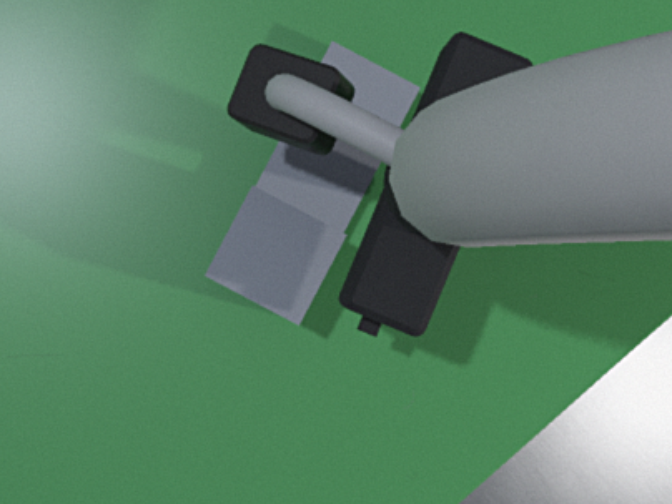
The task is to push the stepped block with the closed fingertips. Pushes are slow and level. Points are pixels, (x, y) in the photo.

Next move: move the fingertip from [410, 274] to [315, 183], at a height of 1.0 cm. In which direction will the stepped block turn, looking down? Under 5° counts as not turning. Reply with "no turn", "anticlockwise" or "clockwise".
anticlockwise
